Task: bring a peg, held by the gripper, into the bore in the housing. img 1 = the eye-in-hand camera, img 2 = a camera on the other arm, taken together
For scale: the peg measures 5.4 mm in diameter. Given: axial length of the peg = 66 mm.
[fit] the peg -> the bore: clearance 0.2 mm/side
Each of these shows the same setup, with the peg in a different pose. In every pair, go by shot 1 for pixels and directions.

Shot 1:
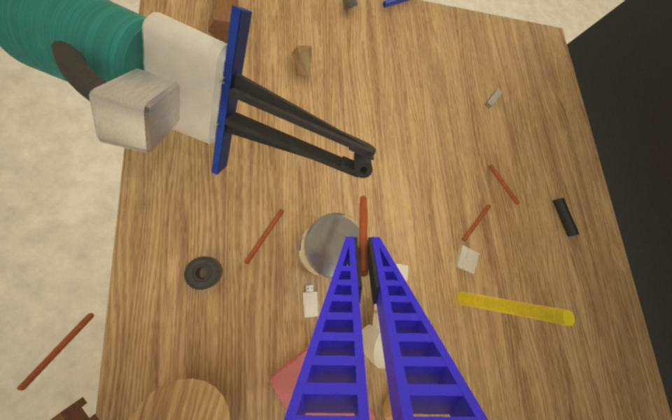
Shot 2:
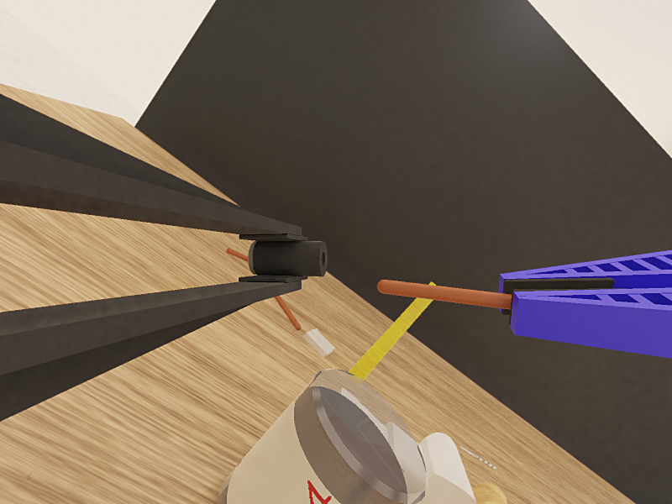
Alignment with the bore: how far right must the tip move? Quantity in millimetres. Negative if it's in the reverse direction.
2.2
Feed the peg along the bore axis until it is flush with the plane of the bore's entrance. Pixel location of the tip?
(362, 182)
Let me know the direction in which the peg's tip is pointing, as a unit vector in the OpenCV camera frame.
[0.09, -0.66, 0.75]

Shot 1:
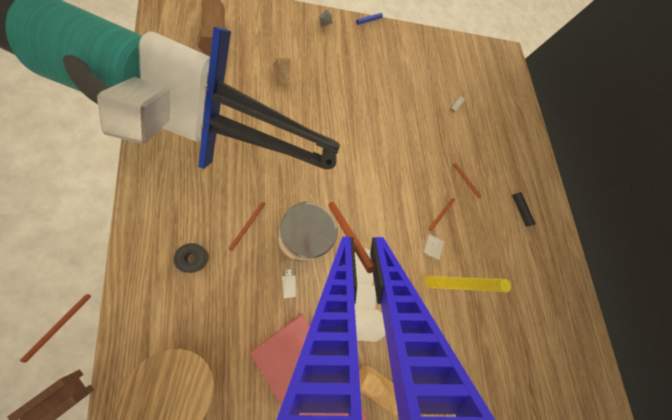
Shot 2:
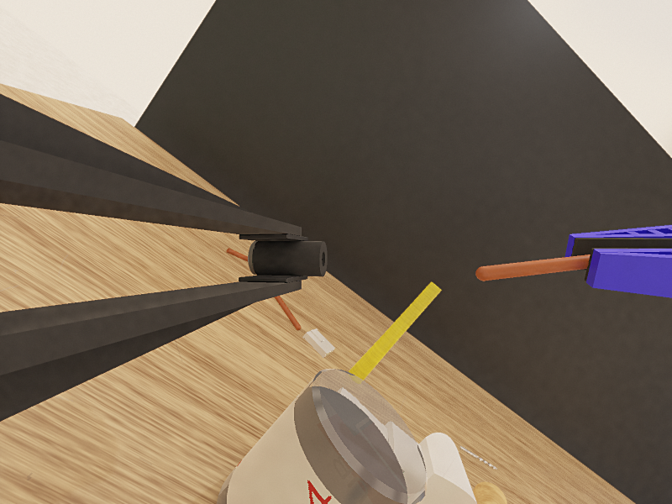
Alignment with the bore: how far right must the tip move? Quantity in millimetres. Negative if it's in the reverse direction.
-3.5
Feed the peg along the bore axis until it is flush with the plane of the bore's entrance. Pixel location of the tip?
(332, 168)
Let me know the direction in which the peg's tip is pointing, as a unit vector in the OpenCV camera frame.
[-0.34, -0.55, 0.76]

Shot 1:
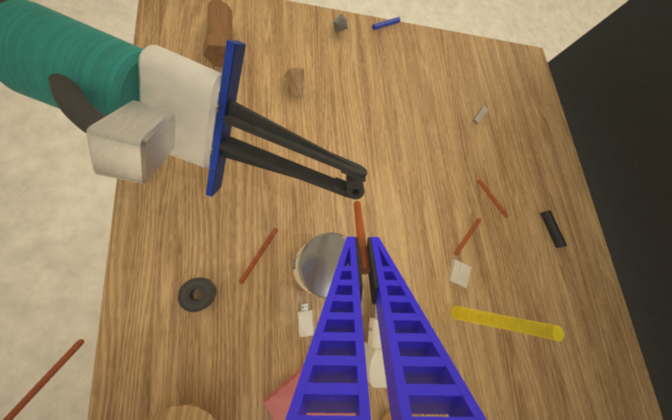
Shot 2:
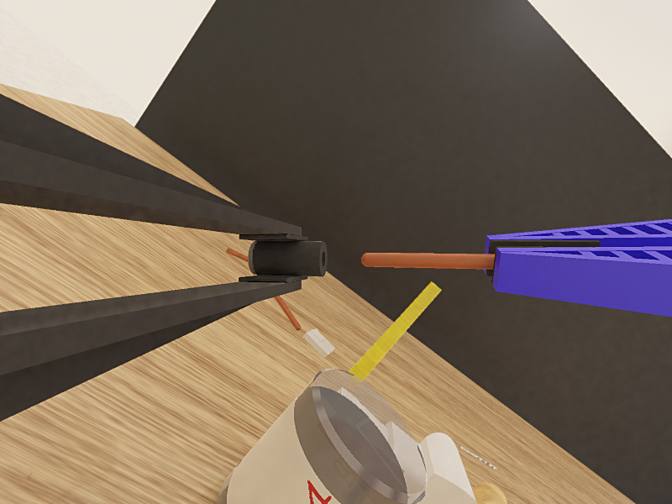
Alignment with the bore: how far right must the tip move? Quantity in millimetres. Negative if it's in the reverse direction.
0.0
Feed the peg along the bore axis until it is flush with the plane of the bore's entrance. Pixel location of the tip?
(355, 192)
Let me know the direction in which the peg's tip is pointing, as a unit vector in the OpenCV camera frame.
[0.00, -0.57, 0.82]

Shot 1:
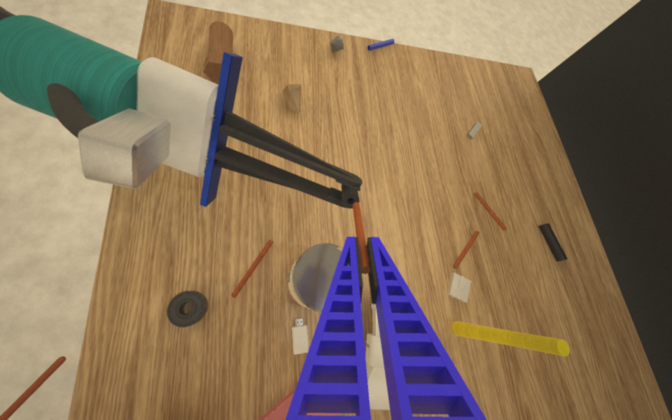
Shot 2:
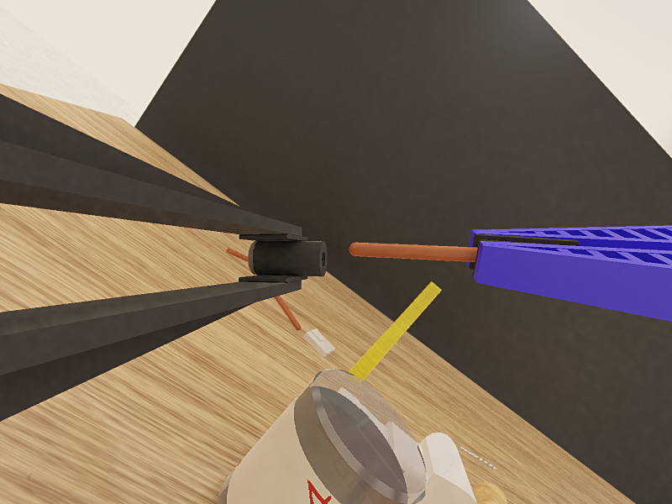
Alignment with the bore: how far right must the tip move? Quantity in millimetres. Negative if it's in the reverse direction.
-3.8
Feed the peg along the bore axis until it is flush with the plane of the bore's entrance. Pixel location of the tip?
(355, 197)
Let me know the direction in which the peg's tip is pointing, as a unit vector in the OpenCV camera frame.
[-0.01, -0.55, 0.84]

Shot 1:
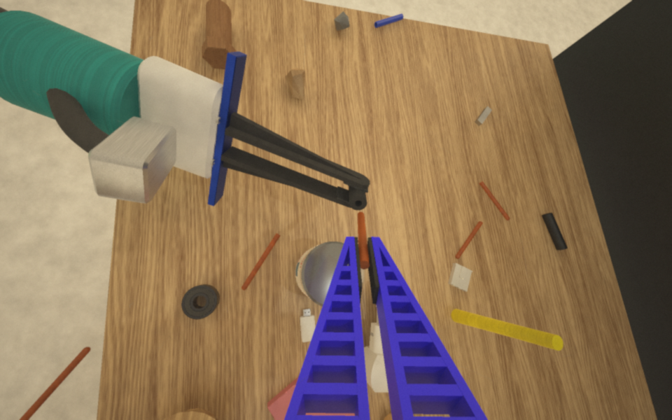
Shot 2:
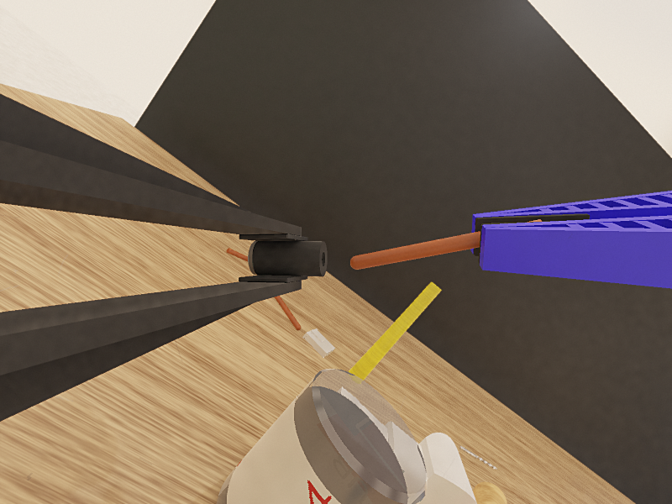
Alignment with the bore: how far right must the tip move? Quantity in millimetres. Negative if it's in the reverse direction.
-0.8
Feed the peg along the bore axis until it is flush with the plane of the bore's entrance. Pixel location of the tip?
(359, 205)
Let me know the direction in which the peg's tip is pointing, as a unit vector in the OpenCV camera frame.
[0.06, -0.39, 0.92]

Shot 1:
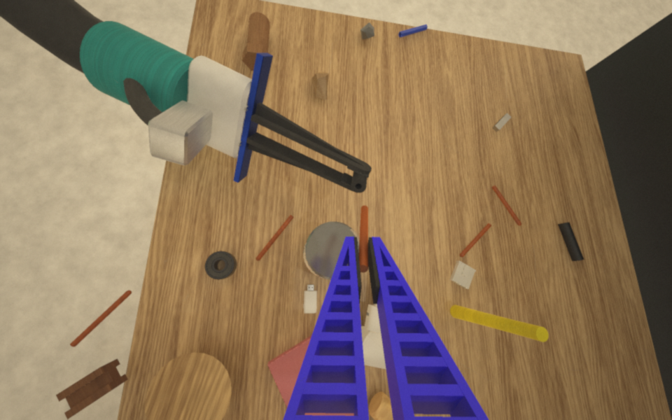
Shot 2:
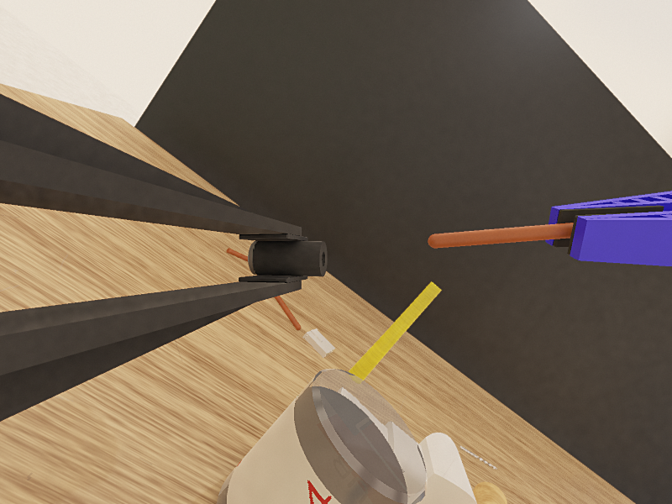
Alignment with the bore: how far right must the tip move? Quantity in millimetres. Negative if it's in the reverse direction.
-6.7
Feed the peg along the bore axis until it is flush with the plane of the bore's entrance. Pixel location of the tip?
(366, 181)
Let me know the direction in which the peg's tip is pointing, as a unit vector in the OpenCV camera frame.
[0.11, -0.50, 0.86]
